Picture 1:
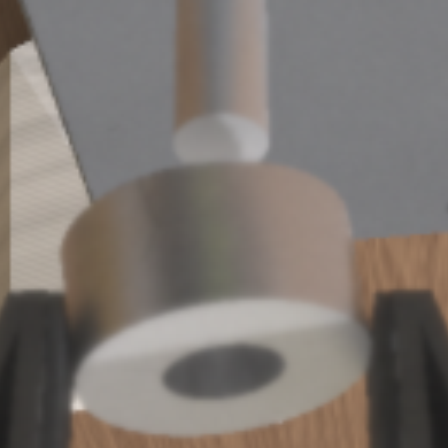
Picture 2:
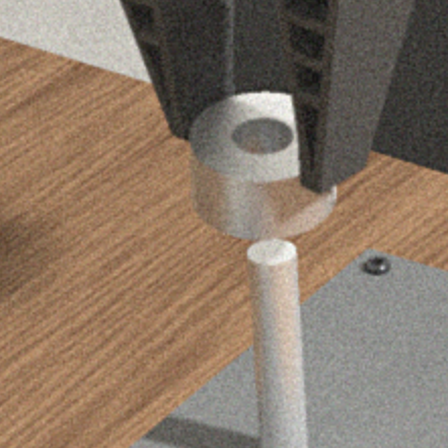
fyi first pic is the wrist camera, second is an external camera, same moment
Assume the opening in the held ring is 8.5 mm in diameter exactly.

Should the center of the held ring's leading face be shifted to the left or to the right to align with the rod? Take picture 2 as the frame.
right

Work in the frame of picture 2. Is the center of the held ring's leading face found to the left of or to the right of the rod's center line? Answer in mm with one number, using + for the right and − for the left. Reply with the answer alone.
-0.6

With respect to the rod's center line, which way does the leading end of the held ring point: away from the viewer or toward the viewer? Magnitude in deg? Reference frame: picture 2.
8 degrees away

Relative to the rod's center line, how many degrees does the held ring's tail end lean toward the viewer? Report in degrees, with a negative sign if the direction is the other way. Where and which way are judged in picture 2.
8

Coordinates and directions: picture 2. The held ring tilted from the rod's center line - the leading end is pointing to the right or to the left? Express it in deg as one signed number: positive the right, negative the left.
-2

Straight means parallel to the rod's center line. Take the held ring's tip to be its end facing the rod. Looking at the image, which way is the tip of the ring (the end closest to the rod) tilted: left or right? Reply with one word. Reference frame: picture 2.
left

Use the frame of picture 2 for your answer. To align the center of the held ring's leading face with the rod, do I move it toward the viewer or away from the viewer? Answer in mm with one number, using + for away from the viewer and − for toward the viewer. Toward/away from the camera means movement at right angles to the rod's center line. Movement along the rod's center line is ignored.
-1.1

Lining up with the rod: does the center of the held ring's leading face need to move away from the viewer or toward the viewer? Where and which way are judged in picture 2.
toward
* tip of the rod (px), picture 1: (220, 144)
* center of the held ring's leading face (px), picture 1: (204, 238)
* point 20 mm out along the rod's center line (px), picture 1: (220, 381)
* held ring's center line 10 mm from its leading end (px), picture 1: (222, 364)
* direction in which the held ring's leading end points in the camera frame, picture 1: [-0.12, -0.90, 0.41]
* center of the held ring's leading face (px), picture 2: (263, 196)
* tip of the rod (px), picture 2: (271, 251)
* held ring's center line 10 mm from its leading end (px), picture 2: (263, 139)
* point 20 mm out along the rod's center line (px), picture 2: (263, 128)
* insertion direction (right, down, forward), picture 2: [0.00, 0.88, 0.47]
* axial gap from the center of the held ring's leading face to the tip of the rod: 8.6 mm
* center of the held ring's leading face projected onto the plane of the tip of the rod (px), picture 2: (267, 248)
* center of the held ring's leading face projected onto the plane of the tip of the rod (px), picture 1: (204, 141)

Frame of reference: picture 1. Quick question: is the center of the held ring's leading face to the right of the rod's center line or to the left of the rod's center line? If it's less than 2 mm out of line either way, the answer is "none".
none

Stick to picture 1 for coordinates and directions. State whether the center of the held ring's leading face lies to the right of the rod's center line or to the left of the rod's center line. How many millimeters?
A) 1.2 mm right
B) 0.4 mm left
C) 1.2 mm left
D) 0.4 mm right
C
